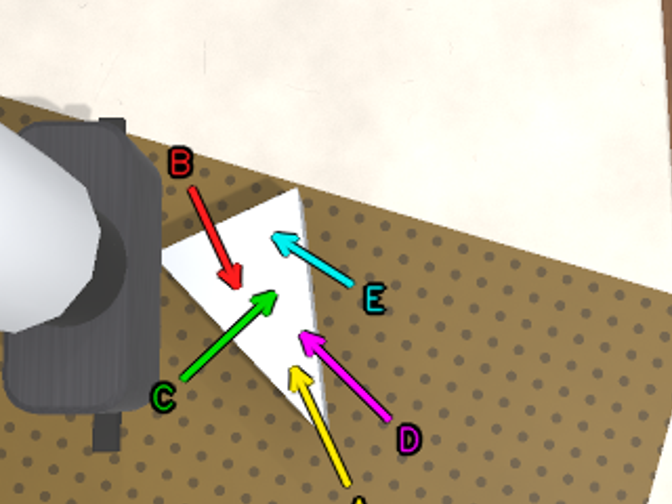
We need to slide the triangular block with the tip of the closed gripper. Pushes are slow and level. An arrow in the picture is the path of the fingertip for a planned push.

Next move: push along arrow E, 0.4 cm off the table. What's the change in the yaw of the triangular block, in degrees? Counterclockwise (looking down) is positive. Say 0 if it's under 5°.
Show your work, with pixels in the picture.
The push goes from (350, 283) to (276, 236).
In the picture, it goes mostly left.
The center of mass is at (263, 297). Projected to the push's height, it's at (266, 300).
The push's line passes above the center of mass.
Pushing left, above the center of mass, turns it counterclockwise.
Answer: 17
